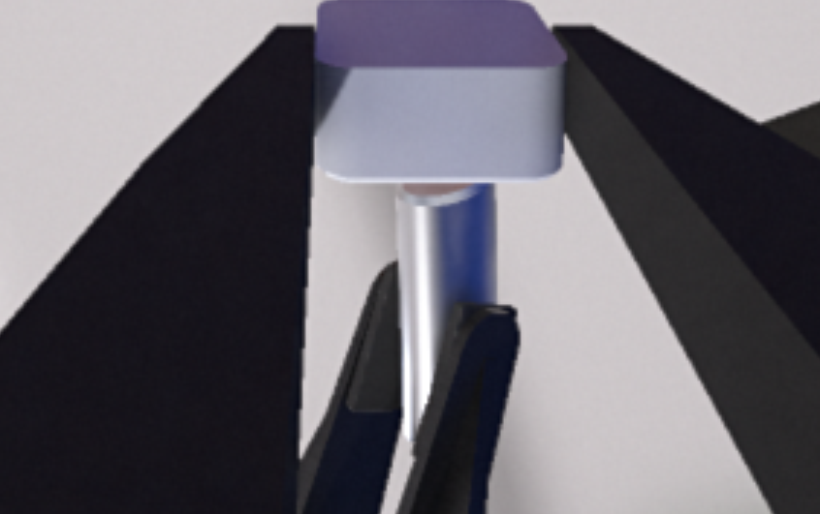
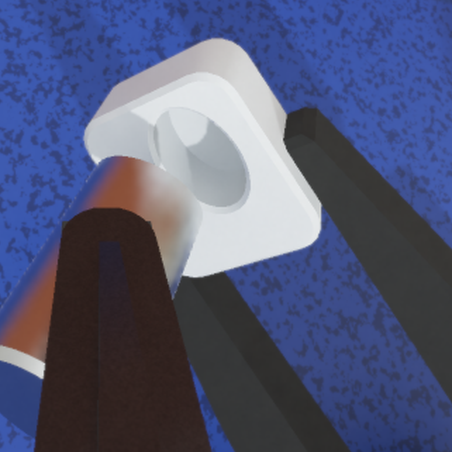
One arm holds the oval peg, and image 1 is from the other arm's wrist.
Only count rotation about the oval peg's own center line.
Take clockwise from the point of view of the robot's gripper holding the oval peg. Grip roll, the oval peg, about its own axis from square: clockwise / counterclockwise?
clockwise
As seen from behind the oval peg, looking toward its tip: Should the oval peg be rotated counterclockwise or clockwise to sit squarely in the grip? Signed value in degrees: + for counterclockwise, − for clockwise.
16
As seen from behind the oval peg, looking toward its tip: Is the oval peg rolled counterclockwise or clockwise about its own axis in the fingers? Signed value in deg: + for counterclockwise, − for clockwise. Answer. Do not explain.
-16
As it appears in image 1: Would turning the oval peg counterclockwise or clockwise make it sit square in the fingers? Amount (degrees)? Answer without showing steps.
16 deg clockwise
